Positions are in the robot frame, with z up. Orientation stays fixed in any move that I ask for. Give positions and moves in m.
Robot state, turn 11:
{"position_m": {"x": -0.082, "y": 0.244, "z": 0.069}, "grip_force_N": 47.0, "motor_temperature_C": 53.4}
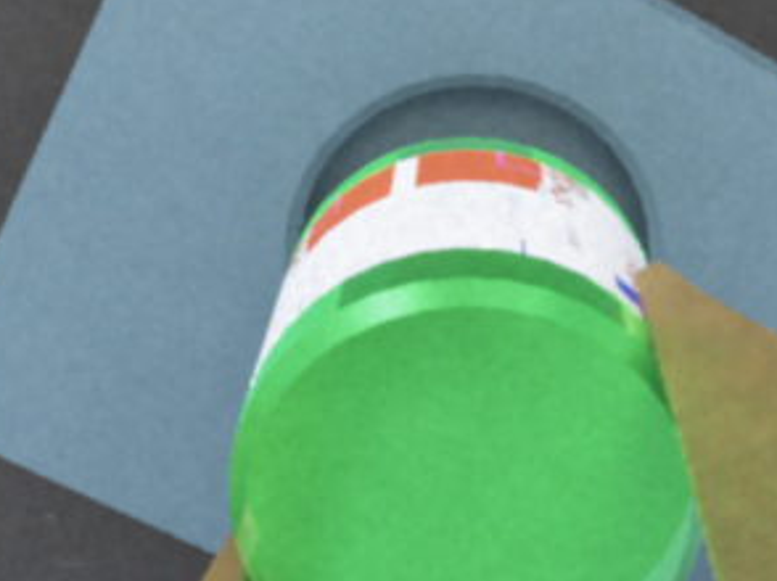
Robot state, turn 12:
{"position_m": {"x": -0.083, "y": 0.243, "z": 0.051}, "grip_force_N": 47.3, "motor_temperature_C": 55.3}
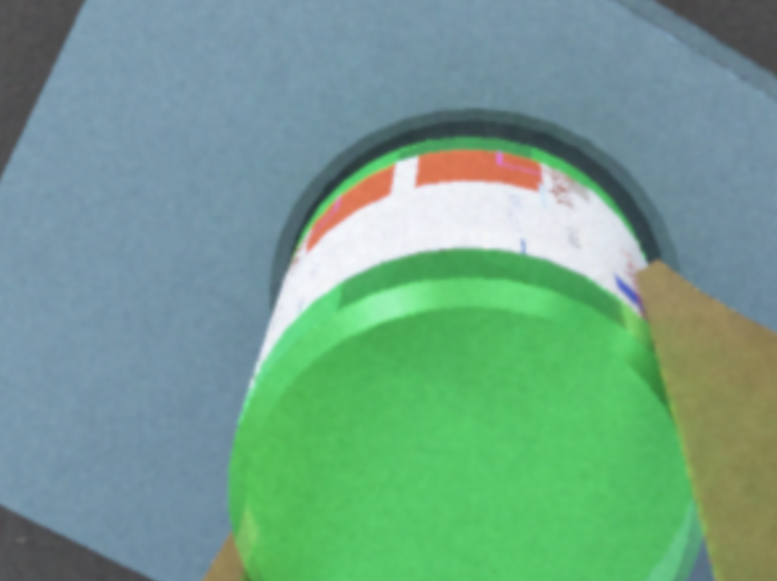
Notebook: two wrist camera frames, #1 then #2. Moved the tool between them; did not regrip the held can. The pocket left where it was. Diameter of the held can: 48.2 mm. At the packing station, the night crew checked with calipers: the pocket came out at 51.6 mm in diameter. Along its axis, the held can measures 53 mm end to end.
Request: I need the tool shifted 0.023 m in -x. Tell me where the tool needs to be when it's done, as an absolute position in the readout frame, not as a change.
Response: {"x": -0.106, "y": 0.243, "z": 0.051}
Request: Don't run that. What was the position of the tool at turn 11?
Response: {"x": -0.082, "y": 0.244, "z": 0.069}
